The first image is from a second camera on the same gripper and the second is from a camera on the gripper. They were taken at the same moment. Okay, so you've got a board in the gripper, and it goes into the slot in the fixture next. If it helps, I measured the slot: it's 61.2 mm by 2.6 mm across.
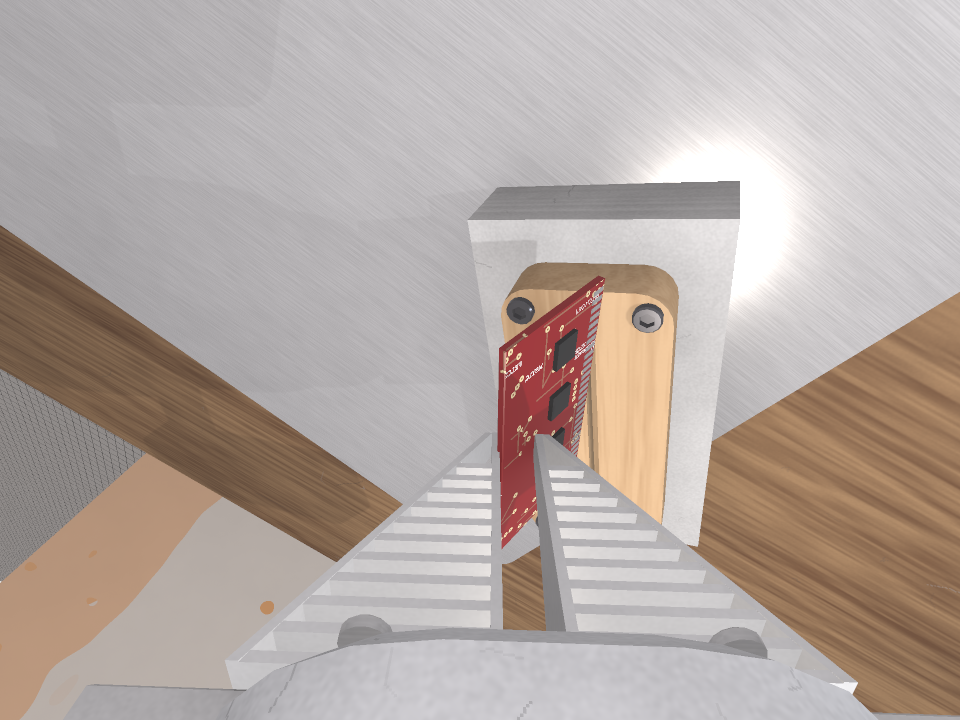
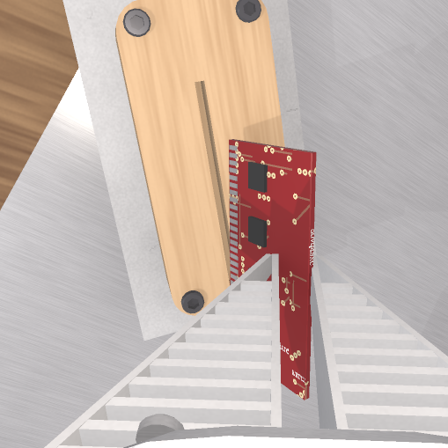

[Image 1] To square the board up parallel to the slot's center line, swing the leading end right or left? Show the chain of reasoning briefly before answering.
Leading end at (585, 387)
30 mm back along its center line: (503, 462)
If it were straight, that would be at (553, 482)
The difference has a component of 54.8 px left
At about 5.07 px/mm, that's 54.8 / 5.07 = 10.8 mm
Its back end leans asin(10.8 / 30) = 21° that way, so its leading end points right
Final answer: left
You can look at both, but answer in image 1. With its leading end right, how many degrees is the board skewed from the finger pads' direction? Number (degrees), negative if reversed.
40
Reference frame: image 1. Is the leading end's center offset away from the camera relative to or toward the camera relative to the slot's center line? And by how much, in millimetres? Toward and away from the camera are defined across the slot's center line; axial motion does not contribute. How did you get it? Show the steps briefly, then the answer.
Image 1: leading end at (585, 387), slot at (592, 415)
Image 2: leading end at (231, 247), slot at (218, 191)
Let g be the gap along the axis, d the offset away from image 1's camera, and s the offset to the right in image 1
s ≈ -3.7 mm
In image 1 it looks -5.9 mm out along the axis: 0.68 g + 0.73 d + 0.01 s = -5.9
In image 2 it looks 14.2 mm out along the axis: 0.31 g - 0.66 d - 0.68 s = 14.2
Solving: g = 6.9 mm, d = -14.5 mm
Final answer: 14.5 mm toward
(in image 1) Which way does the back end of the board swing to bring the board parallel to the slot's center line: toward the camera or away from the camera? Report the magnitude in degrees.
4° toward
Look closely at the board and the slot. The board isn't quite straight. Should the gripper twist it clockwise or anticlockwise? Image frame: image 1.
anticlockwise
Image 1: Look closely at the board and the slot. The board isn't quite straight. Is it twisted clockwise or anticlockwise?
clockwise
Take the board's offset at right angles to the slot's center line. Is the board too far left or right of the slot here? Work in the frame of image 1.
left
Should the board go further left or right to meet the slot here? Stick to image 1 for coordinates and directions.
right
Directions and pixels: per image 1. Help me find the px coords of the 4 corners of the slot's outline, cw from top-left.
(582, 314), (594, 315), (599, 495), (590, 494)
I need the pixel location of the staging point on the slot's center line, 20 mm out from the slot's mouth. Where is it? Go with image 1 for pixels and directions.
(575, 472)
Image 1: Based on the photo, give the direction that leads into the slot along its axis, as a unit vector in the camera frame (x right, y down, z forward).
[0.34, -0.58, 0.74]
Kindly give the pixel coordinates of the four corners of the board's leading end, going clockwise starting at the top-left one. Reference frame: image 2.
(228, 143), (233, 142), (234, 341), (230, 343)
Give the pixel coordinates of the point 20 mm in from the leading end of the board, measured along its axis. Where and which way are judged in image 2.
(278, 268)
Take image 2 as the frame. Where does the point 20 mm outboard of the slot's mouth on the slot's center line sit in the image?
(235, 210)
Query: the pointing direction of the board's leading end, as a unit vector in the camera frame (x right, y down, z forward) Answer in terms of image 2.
[-0.62, -0.17, 0.76]
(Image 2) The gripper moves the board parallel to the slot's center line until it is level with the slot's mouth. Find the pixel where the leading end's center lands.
(226, 239)
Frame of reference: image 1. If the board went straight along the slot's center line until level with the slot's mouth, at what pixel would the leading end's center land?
(590, 370)
